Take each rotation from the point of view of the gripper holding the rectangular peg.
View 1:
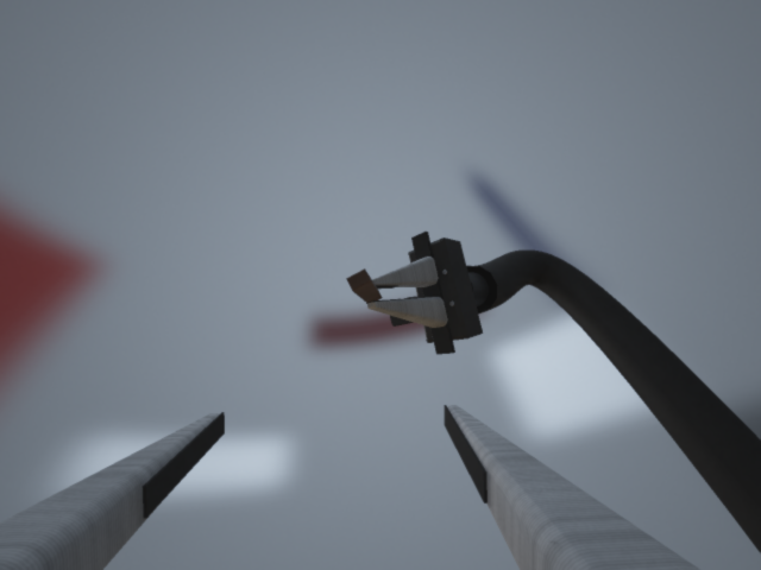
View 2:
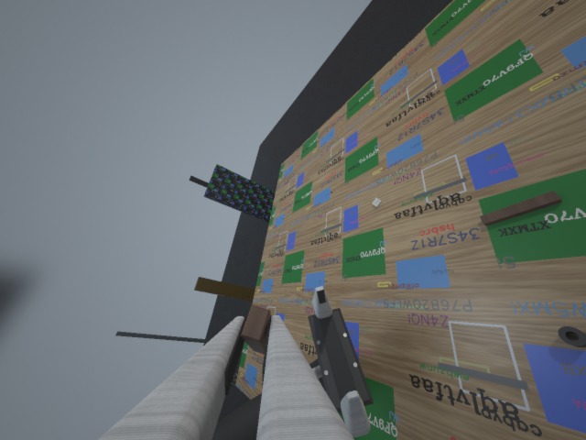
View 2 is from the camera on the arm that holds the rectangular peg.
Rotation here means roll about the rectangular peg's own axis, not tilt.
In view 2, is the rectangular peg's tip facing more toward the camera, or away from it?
Away

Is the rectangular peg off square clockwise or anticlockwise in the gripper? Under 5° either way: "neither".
Clockwise

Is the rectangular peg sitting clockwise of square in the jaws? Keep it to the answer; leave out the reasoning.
Yes
